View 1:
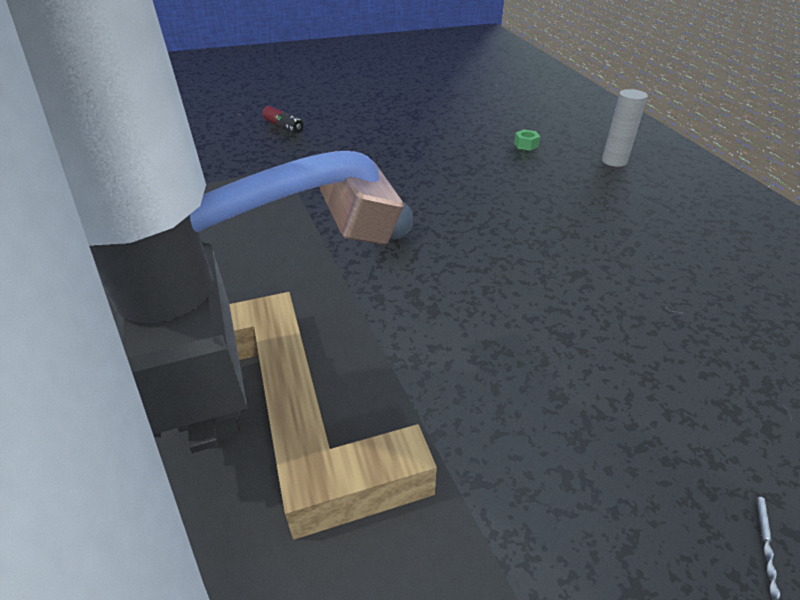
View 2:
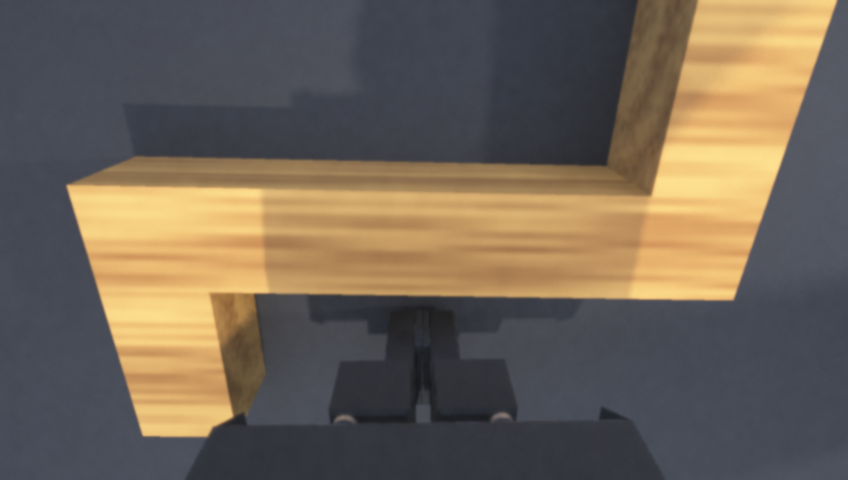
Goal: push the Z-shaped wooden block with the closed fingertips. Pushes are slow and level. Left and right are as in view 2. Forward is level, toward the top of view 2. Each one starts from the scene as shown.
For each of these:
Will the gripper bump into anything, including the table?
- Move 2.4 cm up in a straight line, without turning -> No.
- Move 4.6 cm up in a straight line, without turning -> No.
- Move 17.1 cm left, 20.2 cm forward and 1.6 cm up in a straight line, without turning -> Yes.
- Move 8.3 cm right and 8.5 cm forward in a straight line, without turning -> Yes.
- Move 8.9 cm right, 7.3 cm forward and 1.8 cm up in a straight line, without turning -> Yes.
